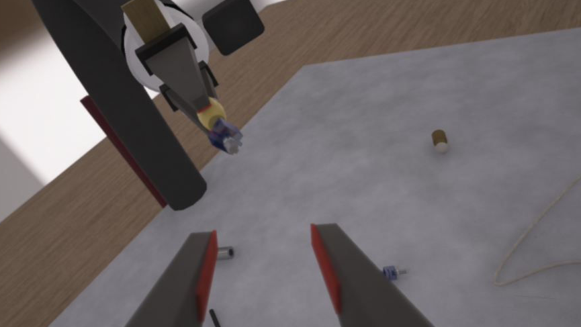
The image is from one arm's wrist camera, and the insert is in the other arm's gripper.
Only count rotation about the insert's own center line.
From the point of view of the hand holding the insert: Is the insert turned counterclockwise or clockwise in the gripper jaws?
Clockwise

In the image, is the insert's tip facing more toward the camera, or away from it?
Toward

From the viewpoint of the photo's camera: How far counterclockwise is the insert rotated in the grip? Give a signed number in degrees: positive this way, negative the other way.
+27.4
